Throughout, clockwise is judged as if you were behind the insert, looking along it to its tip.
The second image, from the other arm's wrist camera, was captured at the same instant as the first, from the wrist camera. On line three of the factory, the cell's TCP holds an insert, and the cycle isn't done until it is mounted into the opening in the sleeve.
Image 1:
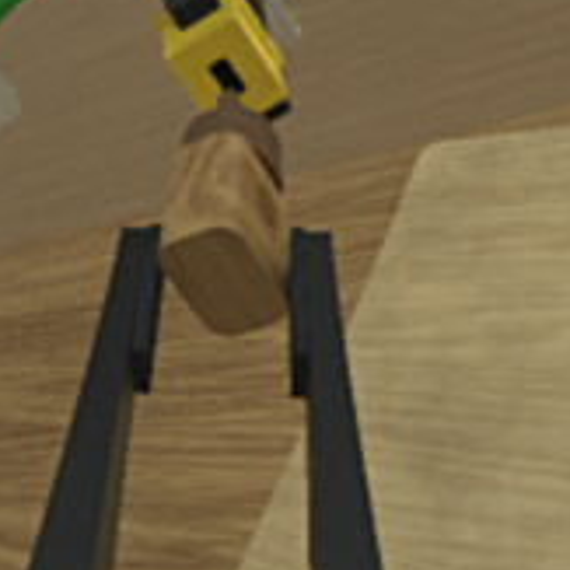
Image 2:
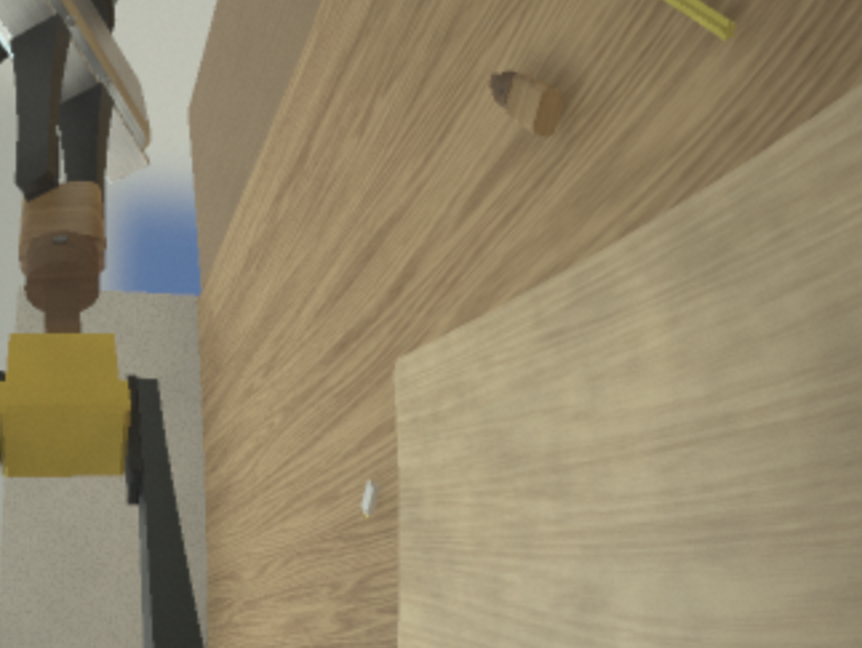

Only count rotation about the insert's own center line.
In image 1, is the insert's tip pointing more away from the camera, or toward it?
Away
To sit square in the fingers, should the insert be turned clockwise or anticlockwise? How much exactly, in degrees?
27° clockwise
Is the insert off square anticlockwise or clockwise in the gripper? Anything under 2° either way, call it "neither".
Anticlockwise
